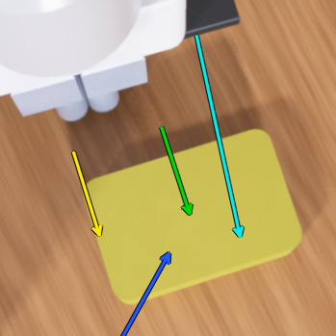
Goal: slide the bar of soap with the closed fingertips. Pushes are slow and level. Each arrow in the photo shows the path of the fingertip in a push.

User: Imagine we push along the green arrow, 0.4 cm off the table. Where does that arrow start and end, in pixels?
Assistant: From (161, 127) to (189, 213)

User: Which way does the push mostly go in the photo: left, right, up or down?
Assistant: down

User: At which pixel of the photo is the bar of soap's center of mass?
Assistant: (192, 218)

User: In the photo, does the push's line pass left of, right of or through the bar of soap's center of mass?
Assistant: Through it

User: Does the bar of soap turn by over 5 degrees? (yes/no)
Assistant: no
